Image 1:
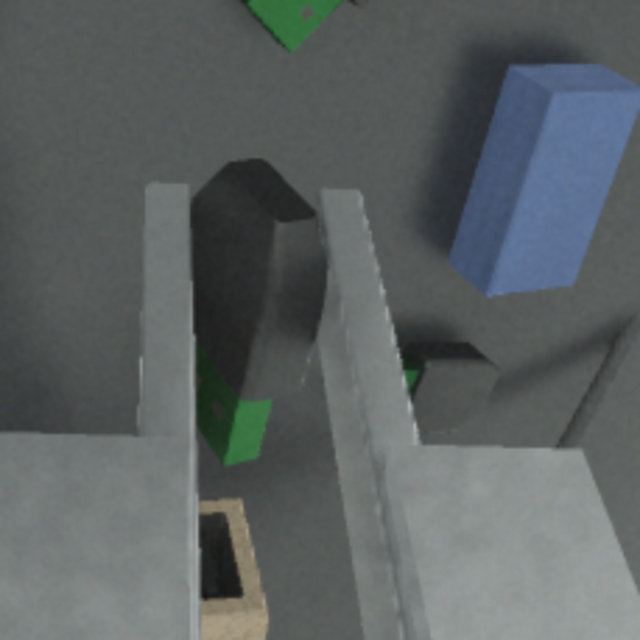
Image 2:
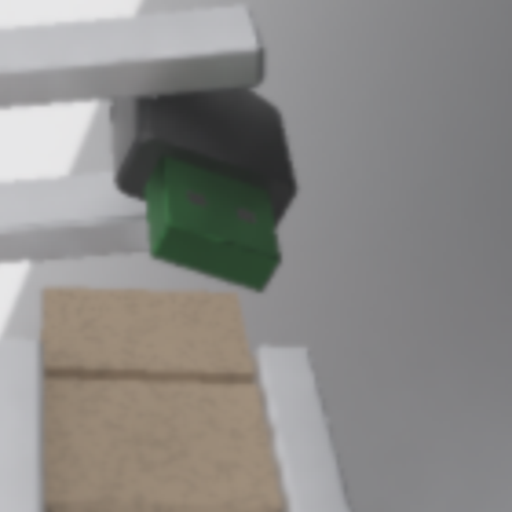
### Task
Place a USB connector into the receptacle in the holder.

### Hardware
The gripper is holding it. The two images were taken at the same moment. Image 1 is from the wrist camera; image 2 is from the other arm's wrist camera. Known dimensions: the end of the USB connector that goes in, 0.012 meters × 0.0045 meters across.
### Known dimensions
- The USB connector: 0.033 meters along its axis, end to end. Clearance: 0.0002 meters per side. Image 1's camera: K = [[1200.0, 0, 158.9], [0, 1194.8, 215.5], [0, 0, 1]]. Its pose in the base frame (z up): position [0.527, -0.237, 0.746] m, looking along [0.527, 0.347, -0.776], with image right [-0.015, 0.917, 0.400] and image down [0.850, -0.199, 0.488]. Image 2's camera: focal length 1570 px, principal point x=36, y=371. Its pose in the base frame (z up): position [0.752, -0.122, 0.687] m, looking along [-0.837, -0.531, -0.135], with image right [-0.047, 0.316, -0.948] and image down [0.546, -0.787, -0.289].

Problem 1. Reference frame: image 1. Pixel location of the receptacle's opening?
x=213, y=554
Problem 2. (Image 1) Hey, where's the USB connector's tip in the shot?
x=215, y=427
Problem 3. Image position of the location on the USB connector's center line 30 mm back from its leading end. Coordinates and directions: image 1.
x=265, y=212
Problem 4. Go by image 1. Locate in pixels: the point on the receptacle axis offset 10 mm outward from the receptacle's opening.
x=219, y=494
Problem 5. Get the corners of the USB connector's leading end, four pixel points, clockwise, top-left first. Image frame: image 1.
x=175, y=397, x=208, y=389, x=258, y=459, x=223, y=468
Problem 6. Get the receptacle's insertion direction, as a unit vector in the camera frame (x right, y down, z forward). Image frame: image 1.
[-0.04, 0.82, 0.56]
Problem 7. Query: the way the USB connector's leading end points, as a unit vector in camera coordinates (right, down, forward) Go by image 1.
[-0.14, 0.82, 0.55]
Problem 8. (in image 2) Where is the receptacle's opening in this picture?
x=136, y=332
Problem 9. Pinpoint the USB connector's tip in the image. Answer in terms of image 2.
x=216, y=259
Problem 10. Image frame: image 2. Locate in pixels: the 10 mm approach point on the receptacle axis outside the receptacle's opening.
x=130, y=275
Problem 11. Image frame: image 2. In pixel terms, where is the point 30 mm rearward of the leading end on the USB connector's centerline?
x=193, y=98
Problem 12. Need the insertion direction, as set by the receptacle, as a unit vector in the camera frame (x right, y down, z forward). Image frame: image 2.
[0.00, 0.56, -0.83]
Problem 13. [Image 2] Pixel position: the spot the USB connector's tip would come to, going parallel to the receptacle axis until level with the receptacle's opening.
x=229, y=327
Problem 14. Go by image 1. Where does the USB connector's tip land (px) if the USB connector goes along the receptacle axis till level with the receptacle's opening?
x=209, y=499
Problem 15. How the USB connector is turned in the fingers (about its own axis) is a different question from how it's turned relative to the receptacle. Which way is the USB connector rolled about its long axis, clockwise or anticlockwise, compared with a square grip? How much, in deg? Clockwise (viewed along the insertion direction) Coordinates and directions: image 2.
anticlockwise, 27°
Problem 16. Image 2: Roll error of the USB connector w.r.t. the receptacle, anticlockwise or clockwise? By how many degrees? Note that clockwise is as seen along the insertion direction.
anticlockwise, 19°
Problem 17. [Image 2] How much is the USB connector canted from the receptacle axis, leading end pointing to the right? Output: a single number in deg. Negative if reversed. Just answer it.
-1
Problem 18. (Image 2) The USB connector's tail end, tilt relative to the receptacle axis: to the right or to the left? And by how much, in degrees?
right, 1°
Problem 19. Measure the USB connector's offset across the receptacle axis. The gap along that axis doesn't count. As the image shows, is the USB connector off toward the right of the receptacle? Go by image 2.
Yes
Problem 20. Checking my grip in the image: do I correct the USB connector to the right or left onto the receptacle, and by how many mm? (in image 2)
Left, 8.2 mm
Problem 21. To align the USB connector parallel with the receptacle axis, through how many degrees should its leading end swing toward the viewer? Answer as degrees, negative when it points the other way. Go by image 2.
6
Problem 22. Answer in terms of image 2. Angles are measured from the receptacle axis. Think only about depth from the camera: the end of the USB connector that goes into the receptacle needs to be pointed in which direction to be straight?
Toward the camera
